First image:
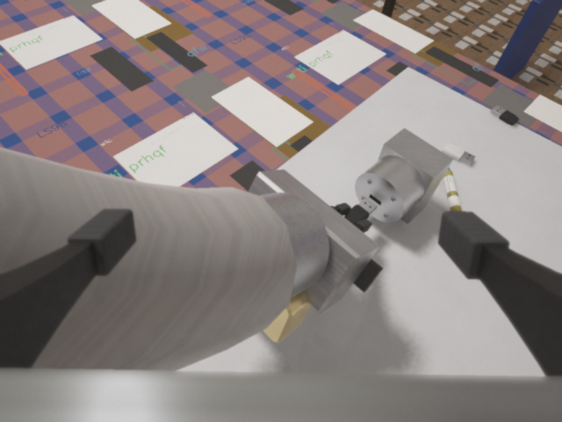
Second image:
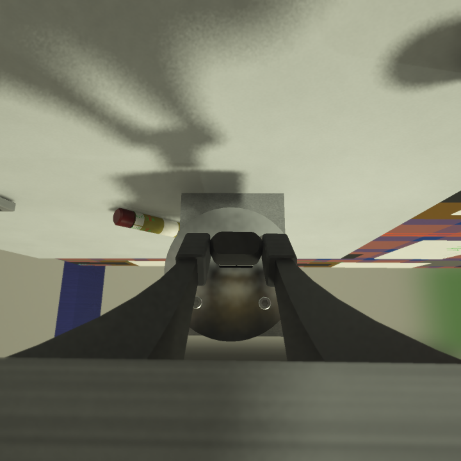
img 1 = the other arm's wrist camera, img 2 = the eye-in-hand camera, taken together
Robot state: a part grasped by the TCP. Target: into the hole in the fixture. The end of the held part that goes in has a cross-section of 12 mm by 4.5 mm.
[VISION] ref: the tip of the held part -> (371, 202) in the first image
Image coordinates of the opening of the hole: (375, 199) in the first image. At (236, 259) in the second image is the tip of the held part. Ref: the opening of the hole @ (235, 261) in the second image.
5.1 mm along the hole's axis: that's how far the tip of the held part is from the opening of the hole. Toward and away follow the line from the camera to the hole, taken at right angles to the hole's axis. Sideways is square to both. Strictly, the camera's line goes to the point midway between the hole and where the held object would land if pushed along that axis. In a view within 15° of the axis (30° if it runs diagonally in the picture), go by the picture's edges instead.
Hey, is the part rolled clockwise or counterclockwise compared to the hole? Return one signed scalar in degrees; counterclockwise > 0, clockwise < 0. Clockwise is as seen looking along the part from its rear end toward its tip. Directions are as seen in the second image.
0
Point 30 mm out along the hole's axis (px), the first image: (352, 219)
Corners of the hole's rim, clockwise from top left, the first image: (370, 193), (381, 202), (380, 205), (368, 197)
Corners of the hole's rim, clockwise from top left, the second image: (219, 254), (252, 254), (252, 267), (219, 267)
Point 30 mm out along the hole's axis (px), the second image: (235, 245)
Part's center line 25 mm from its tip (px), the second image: (236, 245)
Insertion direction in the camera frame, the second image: [0.02, 0.24, 0.97]
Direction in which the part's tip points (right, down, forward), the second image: [0.02, 0.23, 0.97]
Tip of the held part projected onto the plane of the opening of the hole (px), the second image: (236, 261)
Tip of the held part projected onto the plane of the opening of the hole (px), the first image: (375, 199)
